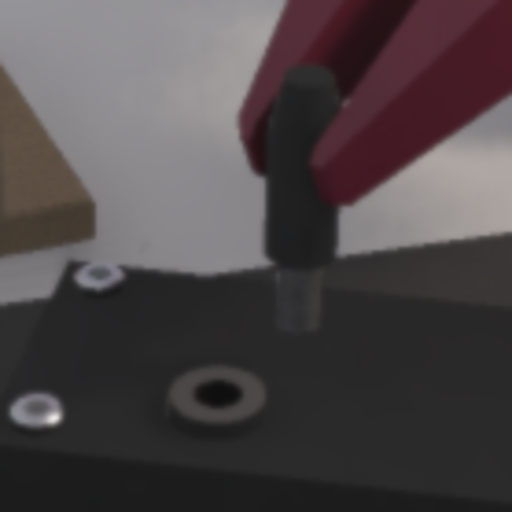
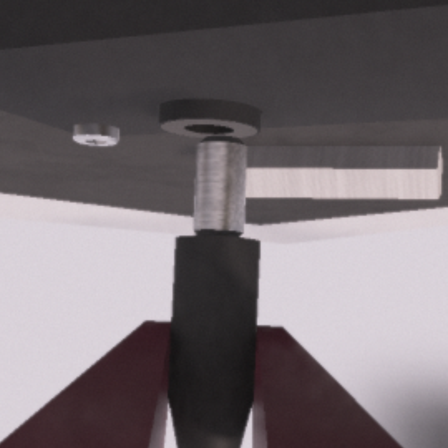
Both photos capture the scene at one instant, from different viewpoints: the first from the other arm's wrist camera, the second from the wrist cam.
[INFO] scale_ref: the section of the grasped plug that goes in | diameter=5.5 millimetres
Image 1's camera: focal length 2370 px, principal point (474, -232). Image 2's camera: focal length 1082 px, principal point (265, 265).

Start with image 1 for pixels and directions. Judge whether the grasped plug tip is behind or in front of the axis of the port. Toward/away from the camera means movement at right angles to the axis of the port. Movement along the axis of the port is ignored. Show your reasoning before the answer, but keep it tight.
Image 1: tip at (296, 328), port at (217, 394)
Image 2: tip at (222, 138), port at (209, 129)
Let g be the gap along the axis, d the offset away from image 1's camera, and s the offset to the right in image 1
s ≈ 9.3 mm
In image 1 it looks 8.1 mm out along the axis: 0.83 g + 0.56 d - 0.01 s = 8.1
In image 2 it looks 1.0 mm out along the axis: 0.98 g - 0.15 d - 0.12 s = 1.0
Solving: g = 3.6 mm, d = 9.3 mm
Final answer: Behind
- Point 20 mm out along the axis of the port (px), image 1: (223, 249)
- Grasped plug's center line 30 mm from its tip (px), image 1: (307, 113)
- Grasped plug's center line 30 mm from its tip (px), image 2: (209, 417)
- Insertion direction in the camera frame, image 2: [0.04, -1.00, 0.07]
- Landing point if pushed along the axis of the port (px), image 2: (224, 106)
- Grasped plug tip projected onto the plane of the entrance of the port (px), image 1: (295, 352)
